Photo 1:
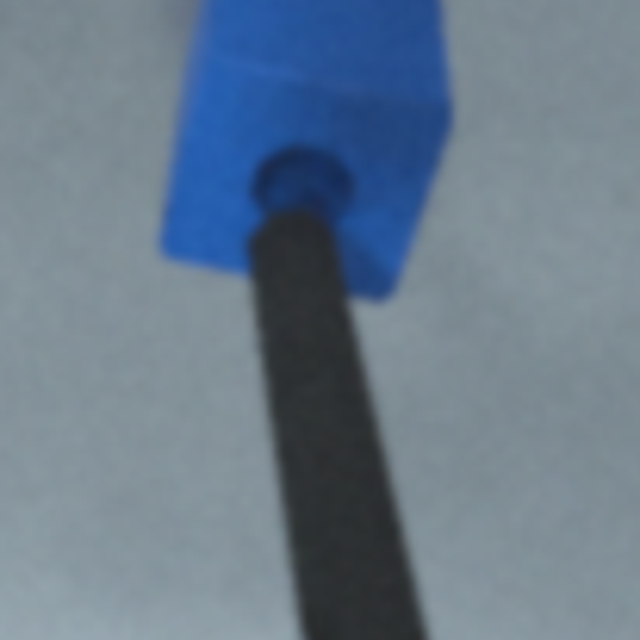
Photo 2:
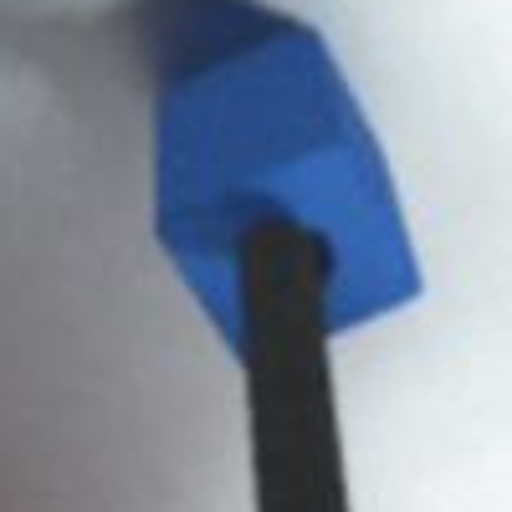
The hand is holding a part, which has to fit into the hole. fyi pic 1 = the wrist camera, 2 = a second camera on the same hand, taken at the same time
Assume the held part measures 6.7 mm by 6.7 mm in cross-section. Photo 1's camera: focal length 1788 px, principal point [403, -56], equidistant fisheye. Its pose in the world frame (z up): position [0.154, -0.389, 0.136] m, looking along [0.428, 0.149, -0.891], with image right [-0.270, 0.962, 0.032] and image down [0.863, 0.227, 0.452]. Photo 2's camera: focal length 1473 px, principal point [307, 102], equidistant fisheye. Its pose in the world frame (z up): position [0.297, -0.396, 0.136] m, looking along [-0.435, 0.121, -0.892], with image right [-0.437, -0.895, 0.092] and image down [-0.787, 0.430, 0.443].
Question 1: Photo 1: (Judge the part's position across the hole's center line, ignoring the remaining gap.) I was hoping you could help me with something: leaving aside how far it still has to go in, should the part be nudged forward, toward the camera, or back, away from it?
forward

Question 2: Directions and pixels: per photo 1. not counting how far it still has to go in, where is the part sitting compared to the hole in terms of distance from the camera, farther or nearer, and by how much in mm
farther, 4 mm

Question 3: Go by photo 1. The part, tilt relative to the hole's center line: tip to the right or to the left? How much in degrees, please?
left, 6.1°

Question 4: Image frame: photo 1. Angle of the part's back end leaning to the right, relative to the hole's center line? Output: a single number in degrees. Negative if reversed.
6.1

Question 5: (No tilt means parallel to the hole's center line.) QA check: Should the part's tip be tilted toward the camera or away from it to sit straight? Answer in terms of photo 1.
The tip should be tilted 7.3° toward the camera.
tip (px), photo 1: [290, 249]
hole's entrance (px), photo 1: [302, 189]
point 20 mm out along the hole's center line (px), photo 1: [297, 361]
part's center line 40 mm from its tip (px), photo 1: [355, 596]
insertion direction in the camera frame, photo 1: [-0.03, -0.45, 0.89]
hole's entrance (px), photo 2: [292, 263]
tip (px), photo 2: [274, 247]
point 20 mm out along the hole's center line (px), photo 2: [313, 399]
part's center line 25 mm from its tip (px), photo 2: [297, 467]
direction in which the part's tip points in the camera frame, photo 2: [-0.09, -0.58, 0.81]
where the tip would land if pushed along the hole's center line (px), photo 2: [272, 232]
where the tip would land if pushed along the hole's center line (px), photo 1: [291, 229]
